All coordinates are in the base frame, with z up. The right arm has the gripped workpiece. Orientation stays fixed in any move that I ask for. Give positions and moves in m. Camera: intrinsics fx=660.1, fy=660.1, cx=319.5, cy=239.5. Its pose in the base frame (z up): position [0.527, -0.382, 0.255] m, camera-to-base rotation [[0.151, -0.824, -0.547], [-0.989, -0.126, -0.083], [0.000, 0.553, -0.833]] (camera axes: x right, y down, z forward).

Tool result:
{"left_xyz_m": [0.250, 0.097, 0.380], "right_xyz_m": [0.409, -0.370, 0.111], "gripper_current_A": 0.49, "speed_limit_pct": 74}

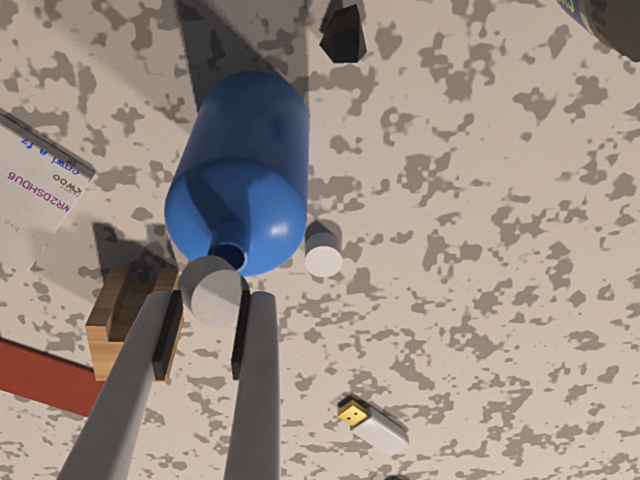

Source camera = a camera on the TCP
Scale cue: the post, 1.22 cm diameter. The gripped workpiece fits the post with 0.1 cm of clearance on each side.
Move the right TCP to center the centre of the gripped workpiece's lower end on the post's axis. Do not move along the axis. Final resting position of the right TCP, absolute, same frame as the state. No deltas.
[0.414, -0.375, 0.111]

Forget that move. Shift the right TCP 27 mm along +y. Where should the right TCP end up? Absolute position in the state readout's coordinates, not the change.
[0.409, -0.343, 0.111]

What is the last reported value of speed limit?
74%
